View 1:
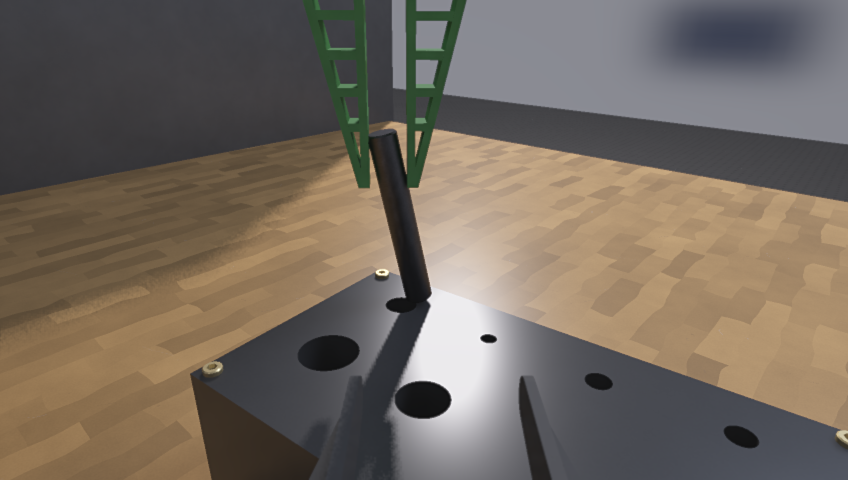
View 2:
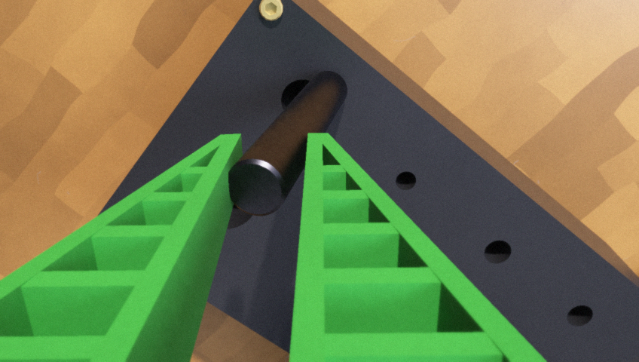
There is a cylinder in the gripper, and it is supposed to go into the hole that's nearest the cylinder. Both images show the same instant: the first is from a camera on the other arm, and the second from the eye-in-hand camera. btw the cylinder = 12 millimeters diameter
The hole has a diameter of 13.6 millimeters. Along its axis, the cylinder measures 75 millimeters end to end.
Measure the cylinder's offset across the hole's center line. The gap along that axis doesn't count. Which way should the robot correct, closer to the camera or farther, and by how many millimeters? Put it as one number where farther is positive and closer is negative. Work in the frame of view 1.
-4.3 mm
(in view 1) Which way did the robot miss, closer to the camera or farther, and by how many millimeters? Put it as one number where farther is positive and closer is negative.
+4.3 mm
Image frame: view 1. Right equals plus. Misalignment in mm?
8.0 mm
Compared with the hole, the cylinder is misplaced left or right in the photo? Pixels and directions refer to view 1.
Right
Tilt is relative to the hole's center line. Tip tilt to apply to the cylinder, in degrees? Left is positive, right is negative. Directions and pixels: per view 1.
+12°
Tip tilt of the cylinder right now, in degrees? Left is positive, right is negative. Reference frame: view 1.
-12°
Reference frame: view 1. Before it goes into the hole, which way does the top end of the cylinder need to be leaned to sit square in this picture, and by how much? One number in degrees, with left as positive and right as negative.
-12°
